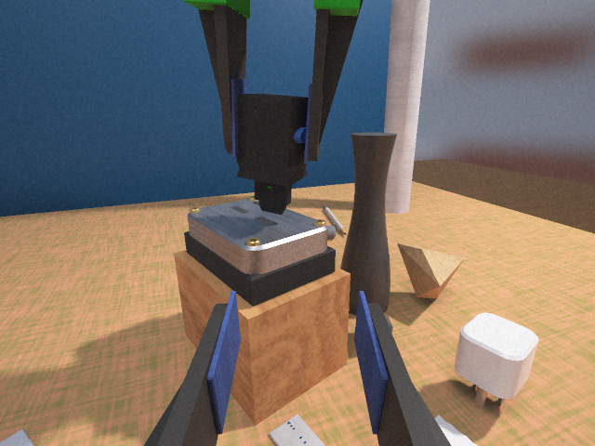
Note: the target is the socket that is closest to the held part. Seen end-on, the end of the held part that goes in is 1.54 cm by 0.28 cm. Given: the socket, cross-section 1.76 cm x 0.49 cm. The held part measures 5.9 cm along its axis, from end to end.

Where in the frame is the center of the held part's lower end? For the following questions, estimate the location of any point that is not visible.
(272, 212)

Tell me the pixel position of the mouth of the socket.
(265, 221)

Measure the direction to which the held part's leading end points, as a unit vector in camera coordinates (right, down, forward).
[-0.05, 0.91, 0.40]

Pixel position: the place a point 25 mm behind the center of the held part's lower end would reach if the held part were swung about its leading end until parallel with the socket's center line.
(270, 165)

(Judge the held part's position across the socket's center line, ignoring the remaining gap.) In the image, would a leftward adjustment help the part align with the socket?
Yes

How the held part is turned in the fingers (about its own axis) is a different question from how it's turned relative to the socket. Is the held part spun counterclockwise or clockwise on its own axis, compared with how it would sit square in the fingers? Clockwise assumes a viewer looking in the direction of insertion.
Clockwise

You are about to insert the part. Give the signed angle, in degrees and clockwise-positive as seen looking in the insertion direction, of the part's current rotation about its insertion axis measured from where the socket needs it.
-27°

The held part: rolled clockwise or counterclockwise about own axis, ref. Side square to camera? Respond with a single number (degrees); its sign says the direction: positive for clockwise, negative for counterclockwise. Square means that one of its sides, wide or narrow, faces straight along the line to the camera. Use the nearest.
28

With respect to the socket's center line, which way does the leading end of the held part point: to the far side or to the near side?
Far side

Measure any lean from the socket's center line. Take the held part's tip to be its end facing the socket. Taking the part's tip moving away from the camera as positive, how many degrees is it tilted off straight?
5°

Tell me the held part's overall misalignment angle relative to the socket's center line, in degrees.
6
